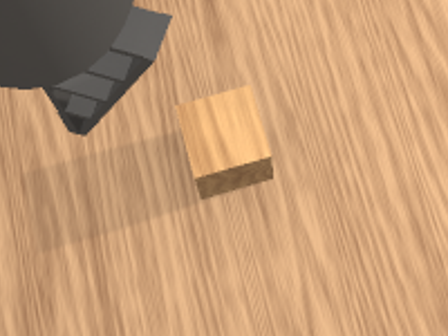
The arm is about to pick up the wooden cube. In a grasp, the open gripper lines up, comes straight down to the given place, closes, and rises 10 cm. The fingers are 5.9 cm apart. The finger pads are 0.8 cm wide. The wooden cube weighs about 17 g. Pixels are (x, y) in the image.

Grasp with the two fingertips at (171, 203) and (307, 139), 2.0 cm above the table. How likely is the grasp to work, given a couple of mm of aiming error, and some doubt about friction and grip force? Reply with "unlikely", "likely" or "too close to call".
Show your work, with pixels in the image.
Way in: clear.
The fingers overlap it by 1.1 cm from their tips.
Width at the pads: 3.1 cm
Once gripped, the pads press on it head-on.
Weight: about 17 g
Center of mass: (225, 143), 1.4 cm horizontally from the middle of where it's gripped
The pads can hold that.
Answer: likely
